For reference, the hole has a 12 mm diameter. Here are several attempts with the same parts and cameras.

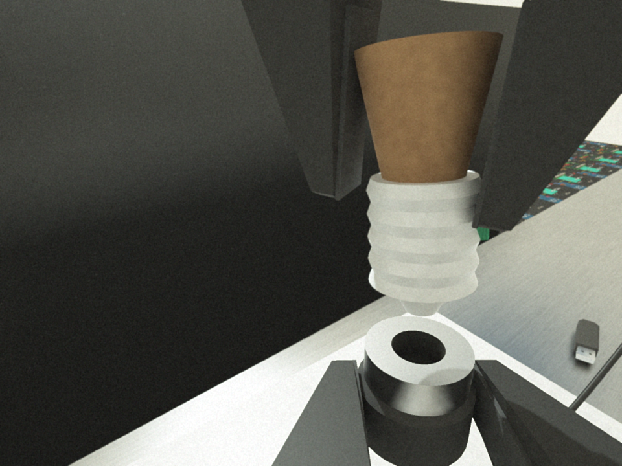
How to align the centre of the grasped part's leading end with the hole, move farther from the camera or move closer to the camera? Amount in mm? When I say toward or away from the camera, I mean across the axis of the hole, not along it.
farther, 2 mm
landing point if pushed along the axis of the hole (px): x=416, y=352
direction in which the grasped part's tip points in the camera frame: [0.07, 0.95, 0.29]

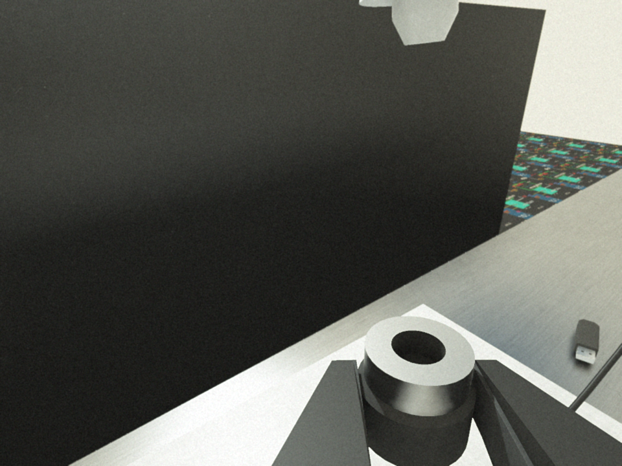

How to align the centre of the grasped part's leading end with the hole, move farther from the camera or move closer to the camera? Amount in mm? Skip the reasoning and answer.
closer, 1 mm
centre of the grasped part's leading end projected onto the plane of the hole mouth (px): x=399, y=341
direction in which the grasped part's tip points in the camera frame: [0.10, 0.91, 0.40]

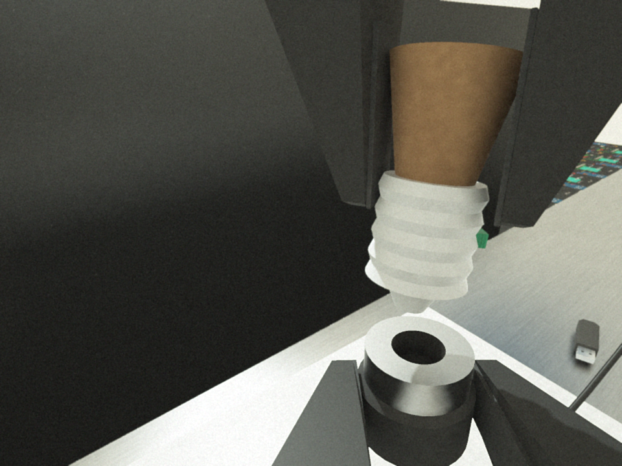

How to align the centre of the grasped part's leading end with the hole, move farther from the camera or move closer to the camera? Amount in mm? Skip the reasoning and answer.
0 mm
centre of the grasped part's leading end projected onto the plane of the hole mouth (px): x=406, y=343
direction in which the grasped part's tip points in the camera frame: [-0.10, 0.95, 0.29]

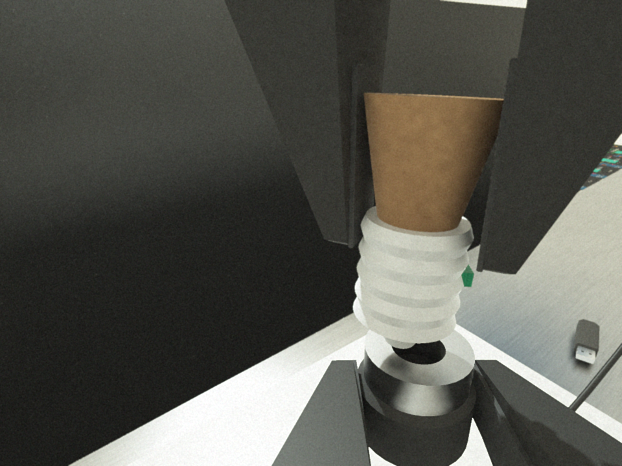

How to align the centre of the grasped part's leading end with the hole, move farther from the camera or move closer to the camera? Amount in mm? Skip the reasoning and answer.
farther, 3 mm
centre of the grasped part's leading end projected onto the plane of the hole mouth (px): x=398, y=350
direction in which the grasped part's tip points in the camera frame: [-0.04, 0.93, 0.36]

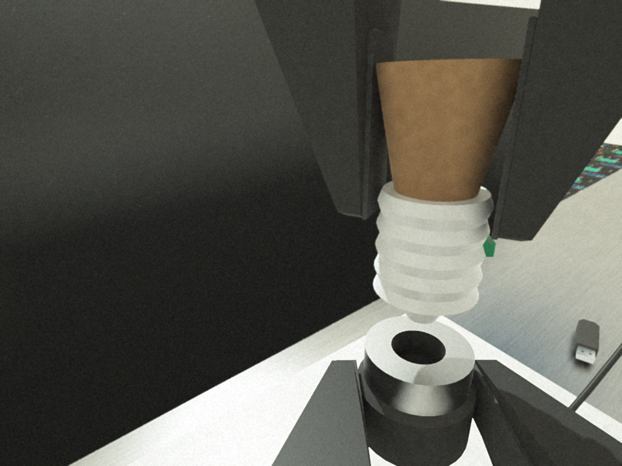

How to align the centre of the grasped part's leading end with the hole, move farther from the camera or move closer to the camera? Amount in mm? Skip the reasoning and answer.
0 mm
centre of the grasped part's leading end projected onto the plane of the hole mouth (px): x=418, y=346
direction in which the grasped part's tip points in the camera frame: [0.01, 0.93, 0.37]

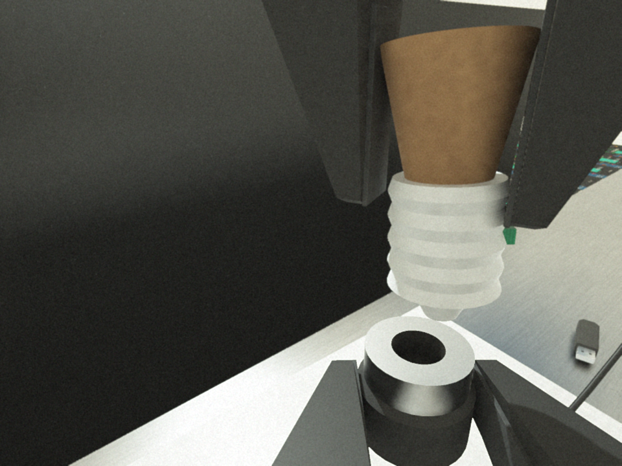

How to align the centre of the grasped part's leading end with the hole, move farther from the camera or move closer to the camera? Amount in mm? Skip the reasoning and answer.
farther, 3 mm
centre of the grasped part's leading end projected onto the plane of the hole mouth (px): x=434, y=358
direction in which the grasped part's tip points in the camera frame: [0.05, 0.95, 0.31]
